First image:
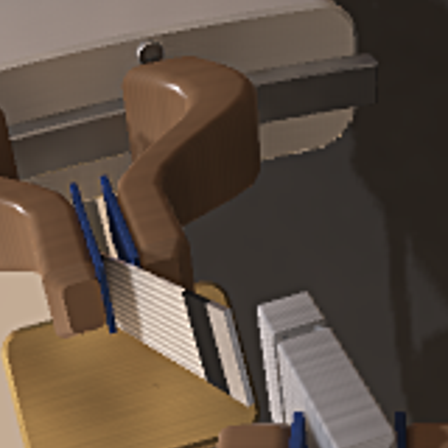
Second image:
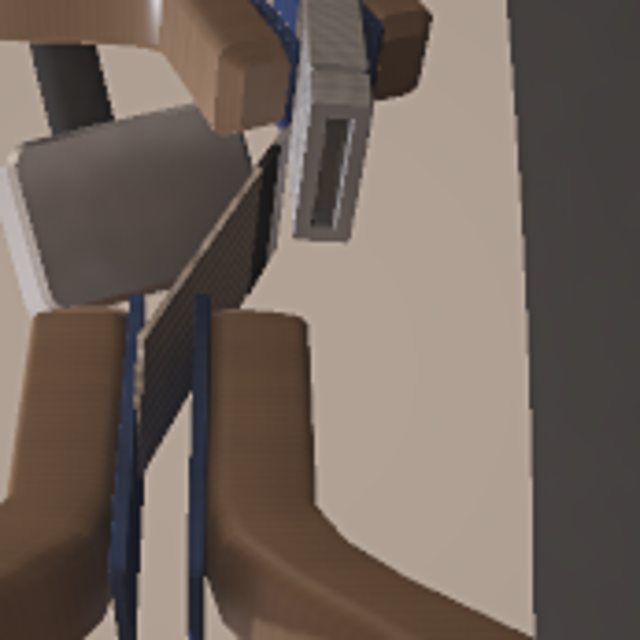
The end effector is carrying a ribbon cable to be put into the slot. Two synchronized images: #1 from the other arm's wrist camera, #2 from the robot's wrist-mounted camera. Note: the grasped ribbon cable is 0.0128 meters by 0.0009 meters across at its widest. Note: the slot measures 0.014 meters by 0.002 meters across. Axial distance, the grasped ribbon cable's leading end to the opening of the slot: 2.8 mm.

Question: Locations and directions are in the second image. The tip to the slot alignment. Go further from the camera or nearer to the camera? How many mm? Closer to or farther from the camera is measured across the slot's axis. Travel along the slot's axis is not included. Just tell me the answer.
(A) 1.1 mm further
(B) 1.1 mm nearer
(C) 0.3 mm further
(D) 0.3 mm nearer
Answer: A
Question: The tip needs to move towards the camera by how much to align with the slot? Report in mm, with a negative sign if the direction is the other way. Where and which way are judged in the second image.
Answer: -1.1
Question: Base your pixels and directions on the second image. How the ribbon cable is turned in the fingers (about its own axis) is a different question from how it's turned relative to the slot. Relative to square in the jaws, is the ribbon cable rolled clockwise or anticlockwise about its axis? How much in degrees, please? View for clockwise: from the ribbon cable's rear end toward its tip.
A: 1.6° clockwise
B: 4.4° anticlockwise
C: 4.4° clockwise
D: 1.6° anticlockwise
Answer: C
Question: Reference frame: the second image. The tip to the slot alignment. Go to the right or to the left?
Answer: Right
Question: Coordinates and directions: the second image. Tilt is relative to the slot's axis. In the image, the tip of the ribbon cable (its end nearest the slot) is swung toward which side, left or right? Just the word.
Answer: right
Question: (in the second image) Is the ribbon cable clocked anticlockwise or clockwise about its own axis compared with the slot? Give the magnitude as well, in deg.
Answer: 0.6° anticlockwise
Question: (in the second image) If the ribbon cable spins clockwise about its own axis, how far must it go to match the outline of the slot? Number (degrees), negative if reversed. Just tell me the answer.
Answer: 0.6
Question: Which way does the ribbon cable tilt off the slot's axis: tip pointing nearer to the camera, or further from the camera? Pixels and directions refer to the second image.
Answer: Further
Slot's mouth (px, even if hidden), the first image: (289, 358)
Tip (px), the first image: (239, 358)
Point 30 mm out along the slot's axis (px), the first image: (215, 224)
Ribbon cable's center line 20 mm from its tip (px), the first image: (160, 317)
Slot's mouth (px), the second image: (331, 176)
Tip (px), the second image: (279, 189)
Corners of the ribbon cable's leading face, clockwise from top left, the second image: (283, 127), (292, 129), (276, 248), (268, 246)
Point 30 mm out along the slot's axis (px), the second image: (349, 419)
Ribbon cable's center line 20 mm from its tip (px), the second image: (218, 284)
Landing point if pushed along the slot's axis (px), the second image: (279, 170)
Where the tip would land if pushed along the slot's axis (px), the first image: (246, 374)
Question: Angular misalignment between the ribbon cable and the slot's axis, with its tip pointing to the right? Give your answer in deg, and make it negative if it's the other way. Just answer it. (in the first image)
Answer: 20.8
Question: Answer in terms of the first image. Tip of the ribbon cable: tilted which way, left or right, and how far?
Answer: 20.8° to the right
